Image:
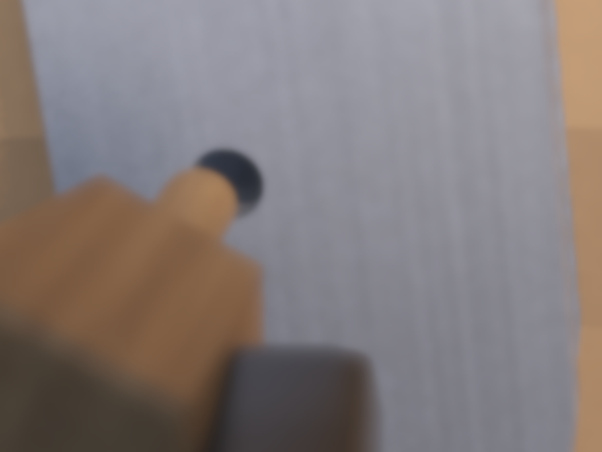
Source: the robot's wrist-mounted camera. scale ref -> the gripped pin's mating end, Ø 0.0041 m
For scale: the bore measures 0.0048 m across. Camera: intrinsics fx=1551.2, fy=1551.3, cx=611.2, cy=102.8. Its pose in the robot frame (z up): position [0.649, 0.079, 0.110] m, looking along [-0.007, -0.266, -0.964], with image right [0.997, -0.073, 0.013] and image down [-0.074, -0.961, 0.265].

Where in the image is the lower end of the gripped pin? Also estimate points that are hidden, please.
x=201, y=200
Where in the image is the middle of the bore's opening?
x=226, y=184
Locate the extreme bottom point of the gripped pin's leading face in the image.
x=203, y=226
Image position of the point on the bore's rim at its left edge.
x=188, y=184
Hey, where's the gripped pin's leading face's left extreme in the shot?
x=172, y=200
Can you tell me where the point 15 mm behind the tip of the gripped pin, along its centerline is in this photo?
x=118, y=326
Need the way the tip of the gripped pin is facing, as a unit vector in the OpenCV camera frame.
[0.00, -0.32, 0.95]
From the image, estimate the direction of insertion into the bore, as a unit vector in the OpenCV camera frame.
[-0.01, -0.27, 0.96]
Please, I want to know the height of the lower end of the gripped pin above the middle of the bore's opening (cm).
1.4
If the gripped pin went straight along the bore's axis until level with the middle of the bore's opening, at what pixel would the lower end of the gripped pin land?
x=254, y=128
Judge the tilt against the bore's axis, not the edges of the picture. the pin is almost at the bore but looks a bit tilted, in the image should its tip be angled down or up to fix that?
its tip should be angled down.
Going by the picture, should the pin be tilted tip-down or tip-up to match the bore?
tip-down
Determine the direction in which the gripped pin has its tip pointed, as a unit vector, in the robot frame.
[0.02, 0.06, -1.00]
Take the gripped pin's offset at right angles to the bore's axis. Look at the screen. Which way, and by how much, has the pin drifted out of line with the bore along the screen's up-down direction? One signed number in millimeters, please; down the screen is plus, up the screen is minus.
-4 mm
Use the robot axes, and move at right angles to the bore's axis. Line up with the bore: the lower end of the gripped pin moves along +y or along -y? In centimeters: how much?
0.4 cm -y
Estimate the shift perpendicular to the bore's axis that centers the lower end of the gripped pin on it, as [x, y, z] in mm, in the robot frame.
[-2.3, -3.6, 0.0]
